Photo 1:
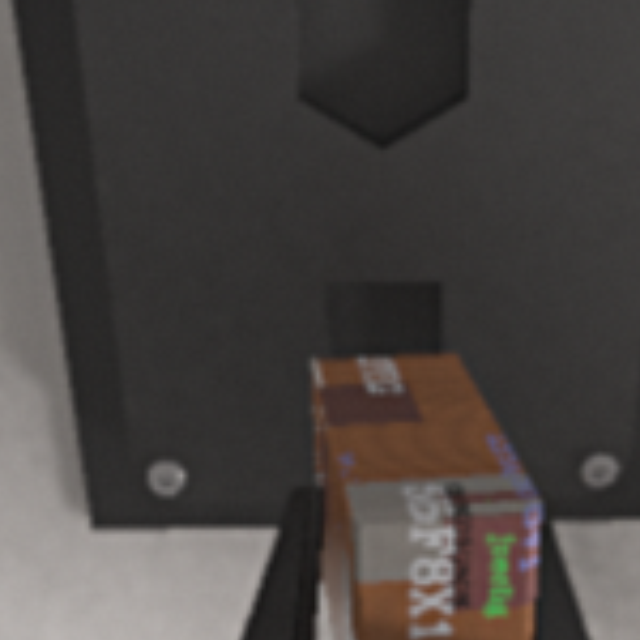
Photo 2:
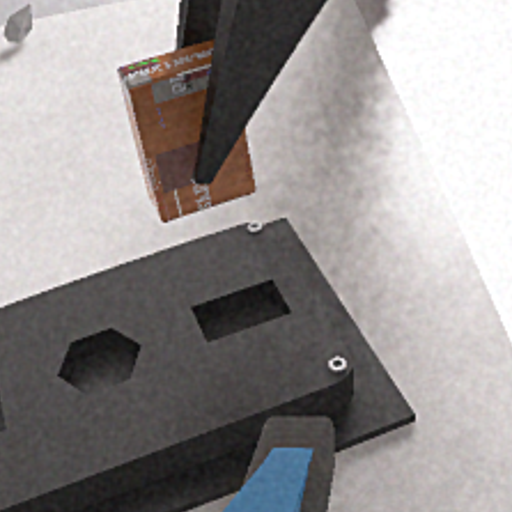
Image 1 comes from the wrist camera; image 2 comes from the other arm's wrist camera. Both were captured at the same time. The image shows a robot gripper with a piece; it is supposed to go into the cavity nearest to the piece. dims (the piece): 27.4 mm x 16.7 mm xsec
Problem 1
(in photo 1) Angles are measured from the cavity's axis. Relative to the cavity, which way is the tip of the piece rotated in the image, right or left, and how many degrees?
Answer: Left, 6 degrees
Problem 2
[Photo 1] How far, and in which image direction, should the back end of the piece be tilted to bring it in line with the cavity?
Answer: 6° to the left
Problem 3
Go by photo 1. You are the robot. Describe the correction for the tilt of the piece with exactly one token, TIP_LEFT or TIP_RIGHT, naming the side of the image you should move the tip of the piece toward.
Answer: TIP_RIGHT
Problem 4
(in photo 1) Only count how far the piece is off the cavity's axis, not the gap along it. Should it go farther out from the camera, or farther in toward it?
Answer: Farther out from the camera, 5.6 mm.
